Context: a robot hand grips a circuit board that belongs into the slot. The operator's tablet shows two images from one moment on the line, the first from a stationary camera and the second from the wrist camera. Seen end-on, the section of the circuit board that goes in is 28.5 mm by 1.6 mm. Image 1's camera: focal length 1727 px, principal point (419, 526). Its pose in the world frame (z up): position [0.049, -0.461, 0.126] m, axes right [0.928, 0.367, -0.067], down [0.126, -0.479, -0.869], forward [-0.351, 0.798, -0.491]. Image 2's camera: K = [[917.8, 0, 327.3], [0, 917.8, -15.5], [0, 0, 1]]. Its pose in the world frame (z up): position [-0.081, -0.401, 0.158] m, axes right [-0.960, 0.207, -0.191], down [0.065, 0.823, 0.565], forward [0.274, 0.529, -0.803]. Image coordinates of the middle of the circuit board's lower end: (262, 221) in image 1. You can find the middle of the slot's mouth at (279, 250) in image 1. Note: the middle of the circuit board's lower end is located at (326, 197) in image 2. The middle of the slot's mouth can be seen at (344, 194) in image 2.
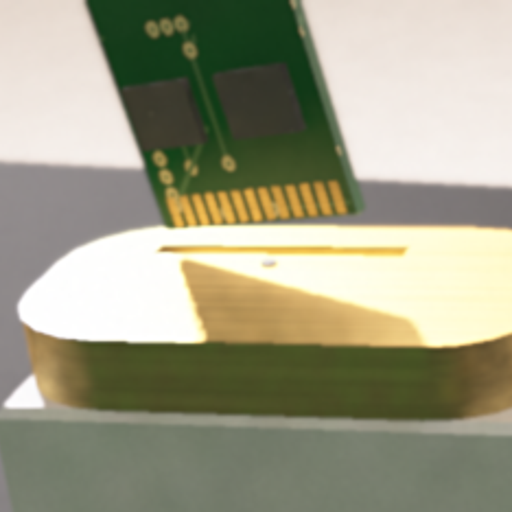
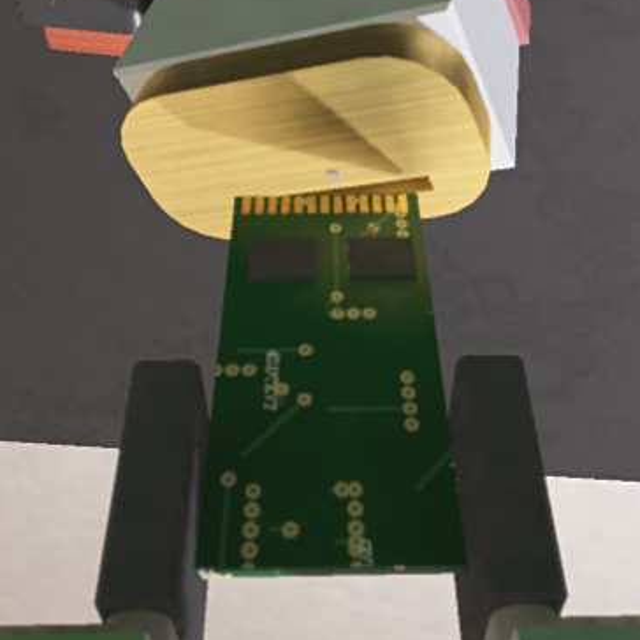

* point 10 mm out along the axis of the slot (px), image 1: (270, 166)
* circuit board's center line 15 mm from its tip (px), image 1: (218, 91)
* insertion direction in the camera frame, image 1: [0.07, 0.87, 0.49]
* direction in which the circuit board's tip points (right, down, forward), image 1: [0.28, 0.86, 0.43]
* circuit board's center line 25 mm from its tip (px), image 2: (327, 331)
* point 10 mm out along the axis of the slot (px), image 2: (332, 243)
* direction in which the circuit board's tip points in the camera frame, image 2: [-0.01, -0.51, 0.86]
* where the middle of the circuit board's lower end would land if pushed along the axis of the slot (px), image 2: (332, 172)
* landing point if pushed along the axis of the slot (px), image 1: (267, 266)
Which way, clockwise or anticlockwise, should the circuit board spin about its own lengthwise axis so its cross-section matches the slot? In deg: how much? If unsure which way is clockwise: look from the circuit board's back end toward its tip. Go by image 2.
anticlockwise, 21 deg
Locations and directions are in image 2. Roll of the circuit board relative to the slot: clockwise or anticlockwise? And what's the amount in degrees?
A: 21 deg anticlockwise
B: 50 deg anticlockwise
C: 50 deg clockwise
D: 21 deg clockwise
D
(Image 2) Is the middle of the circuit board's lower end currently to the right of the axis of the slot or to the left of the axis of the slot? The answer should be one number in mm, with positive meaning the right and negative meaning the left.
-3
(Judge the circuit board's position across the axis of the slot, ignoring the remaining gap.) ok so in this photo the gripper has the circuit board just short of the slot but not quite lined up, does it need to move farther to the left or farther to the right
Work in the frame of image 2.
farther to the right
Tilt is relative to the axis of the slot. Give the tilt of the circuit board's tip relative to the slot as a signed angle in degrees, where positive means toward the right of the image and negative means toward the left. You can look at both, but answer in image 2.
-11°
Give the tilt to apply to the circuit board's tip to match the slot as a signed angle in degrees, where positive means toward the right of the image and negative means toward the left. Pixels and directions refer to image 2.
+11°
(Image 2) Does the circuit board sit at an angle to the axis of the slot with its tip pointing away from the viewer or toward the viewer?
away
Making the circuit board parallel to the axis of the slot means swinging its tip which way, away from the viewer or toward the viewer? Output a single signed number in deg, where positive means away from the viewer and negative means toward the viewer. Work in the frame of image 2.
-6
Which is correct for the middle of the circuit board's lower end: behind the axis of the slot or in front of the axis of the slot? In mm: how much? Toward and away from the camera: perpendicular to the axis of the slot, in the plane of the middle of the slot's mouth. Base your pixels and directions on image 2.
in front, 4 mm
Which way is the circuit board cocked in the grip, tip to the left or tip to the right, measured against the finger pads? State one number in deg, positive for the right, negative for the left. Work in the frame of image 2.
0
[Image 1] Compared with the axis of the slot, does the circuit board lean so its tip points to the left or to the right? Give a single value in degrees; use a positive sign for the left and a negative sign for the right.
-12
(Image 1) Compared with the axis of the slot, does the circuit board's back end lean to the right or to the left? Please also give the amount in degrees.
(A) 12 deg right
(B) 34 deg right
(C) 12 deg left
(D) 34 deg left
C
